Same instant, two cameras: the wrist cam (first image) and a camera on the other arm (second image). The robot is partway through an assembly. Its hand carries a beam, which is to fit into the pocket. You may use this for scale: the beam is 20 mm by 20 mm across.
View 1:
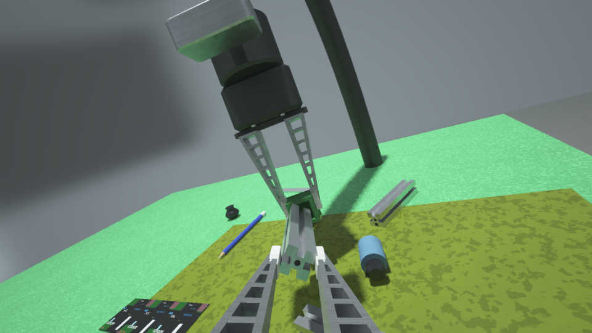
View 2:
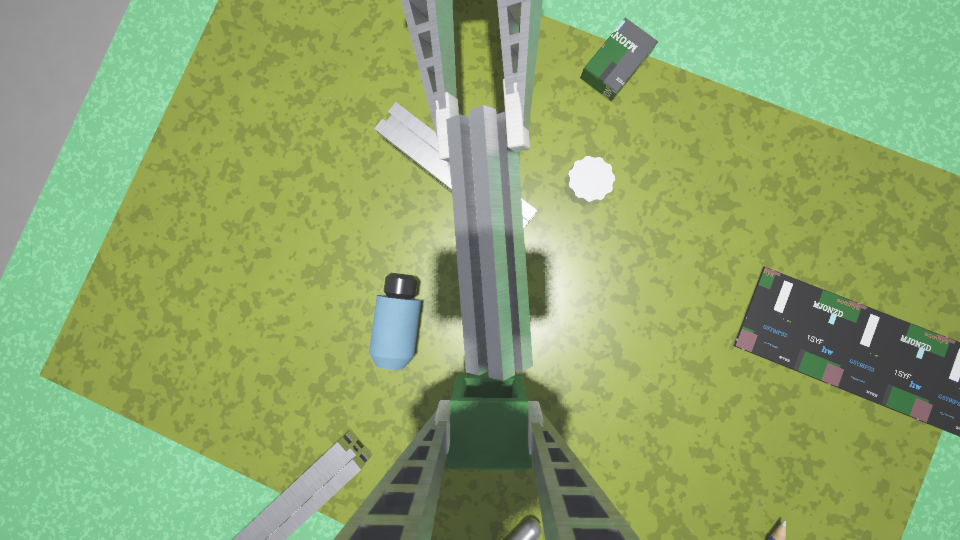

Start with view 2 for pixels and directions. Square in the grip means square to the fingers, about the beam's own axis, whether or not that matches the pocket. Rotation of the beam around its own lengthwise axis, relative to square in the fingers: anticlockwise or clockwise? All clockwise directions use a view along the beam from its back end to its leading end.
Clockwise
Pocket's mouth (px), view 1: (302, 212)
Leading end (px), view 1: (298, 215)
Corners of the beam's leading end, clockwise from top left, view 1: (292, 203), (310, 209), (303, 226), (286, 220)
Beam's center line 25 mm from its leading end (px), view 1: (297, 222)
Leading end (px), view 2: (499, 369)
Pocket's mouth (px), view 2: (489, 387)
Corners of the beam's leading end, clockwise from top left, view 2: (465, 372), (496, 359), (533, 366), (503, 380)
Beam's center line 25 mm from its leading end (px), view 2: (495, 310)
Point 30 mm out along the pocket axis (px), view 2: (489, 317)
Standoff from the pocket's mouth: 8.4 mm
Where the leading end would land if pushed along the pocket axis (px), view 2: (499, 388)
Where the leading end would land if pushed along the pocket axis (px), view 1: (298, 212)
